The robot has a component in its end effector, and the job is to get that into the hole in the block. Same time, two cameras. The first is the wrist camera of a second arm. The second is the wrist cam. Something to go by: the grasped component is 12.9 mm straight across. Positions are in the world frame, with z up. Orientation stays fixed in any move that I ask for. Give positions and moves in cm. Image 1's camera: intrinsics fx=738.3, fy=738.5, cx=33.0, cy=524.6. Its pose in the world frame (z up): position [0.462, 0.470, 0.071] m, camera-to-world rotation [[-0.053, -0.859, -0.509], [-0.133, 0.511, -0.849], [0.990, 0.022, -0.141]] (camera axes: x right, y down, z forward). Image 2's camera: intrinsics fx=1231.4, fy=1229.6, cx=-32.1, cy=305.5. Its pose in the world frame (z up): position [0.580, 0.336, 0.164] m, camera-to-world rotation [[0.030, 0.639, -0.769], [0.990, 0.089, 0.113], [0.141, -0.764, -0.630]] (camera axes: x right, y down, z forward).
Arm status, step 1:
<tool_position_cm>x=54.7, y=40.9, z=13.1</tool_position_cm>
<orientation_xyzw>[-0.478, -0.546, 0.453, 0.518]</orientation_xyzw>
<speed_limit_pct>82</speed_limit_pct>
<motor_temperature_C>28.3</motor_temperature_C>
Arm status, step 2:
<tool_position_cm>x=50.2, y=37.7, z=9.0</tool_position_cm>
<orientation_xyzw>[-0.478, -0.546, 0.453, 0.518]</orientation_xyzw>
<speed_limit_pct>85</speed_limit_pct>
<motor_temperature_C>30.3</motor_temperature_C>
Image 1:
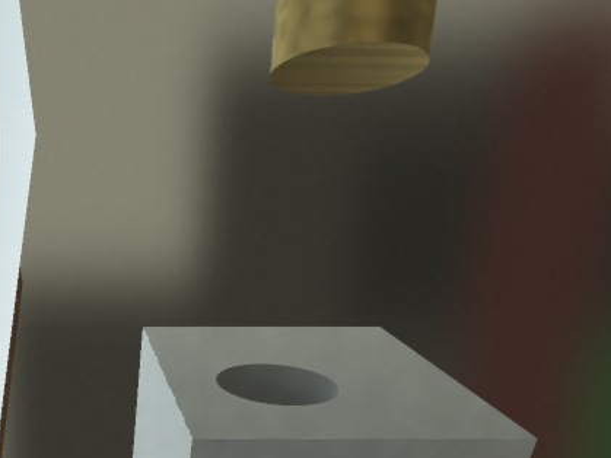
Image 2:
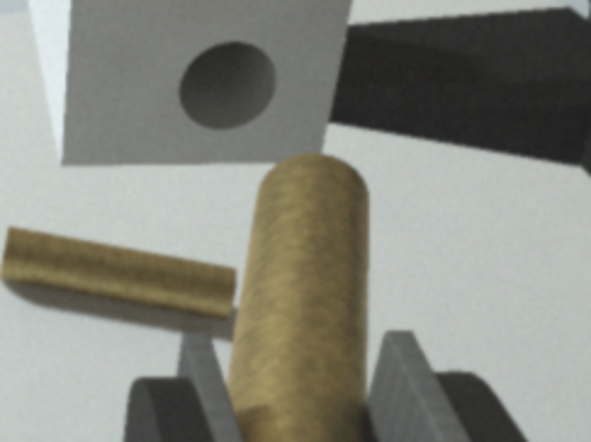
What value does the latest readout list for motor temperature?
30.3 C
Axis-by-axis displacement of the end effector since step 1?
x=-4.5, y=-3.2, z=-4.1
